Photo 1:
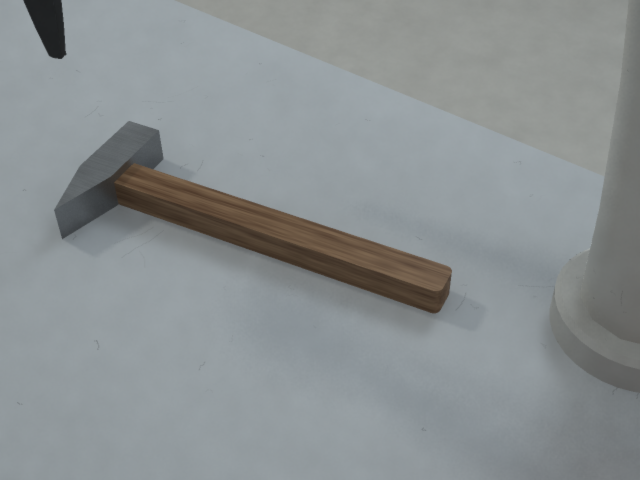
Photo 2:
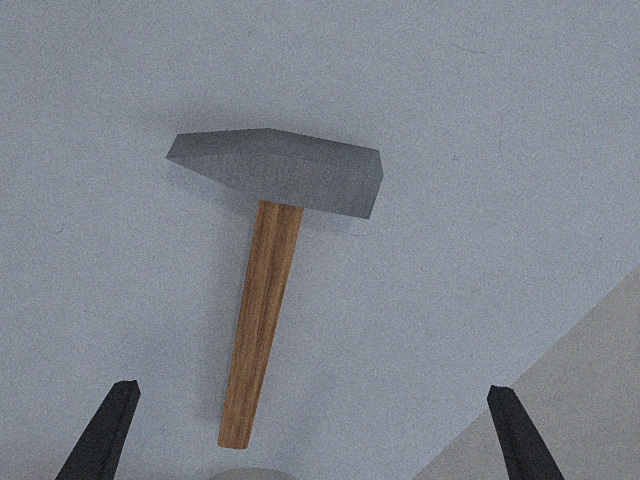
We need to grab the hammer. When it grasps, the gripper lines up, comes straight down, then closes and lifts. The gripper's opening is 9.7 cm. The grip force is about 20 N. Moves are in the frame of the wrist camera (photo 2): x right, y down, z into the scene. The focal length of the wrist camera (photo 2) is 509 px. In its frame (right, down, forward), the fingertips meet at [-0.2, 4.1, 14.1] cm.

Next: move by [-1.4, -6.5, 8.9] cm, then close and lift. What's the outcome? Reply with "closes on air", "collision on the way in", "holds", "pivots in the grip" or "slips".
holds

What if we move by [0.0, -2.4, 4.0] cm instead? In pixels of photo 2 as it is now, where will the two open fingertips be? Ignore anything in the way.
[180, 286] and [452, 290]
